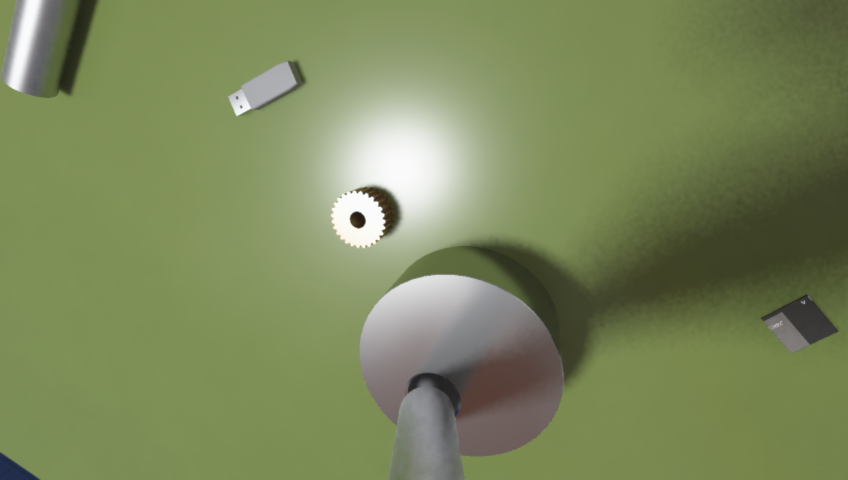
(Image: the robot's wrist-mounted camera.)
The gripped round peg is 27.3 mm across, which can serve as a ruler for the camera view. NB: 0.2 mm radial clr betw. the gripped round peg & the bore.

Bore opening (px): x=432, y=397
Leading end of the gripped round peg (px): x=426, y=414
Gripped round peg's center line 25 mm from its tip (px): x=426, y=438
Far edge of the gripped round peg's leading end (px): x=418, y=440
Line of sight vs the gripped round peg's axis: 23°
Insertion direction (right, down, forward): [0.27, -0.28, 0.92]
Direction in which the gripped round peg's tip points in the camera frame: [0.01, 0.00, 1.00]
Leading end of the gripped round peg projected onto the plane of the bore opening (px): x=432, y=399
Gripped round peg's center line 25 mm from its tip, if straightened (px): x=411, y=452
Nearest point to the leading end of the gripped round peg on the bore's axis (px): x=426, y=412

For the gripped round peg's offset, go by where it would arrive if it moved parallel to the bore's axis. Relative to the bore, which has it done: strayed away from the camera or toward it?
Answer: away

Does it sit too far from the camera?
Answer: Yes.

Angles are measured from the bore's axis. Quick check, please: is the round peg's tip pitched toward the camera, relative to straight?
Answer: No

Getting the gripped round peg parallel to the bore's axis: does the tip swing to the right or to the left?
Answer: Right
